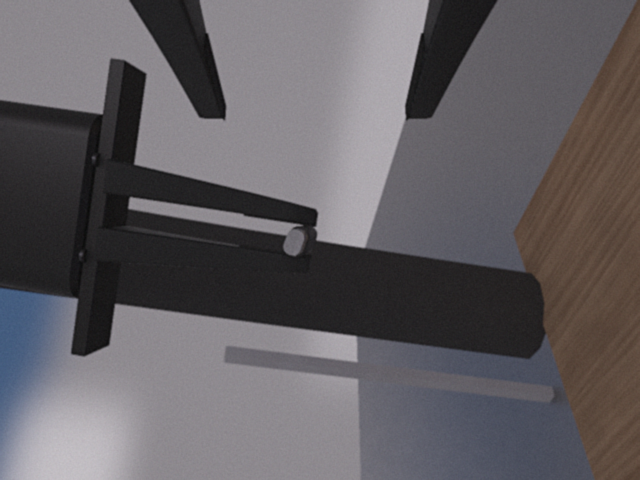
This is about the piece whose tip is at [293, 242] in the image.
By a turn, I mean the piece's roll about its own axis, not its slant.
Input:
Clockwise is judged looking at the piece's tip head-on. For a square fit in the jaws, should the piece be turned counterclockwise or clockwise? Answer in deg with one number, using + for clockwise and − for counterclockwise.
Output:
-12
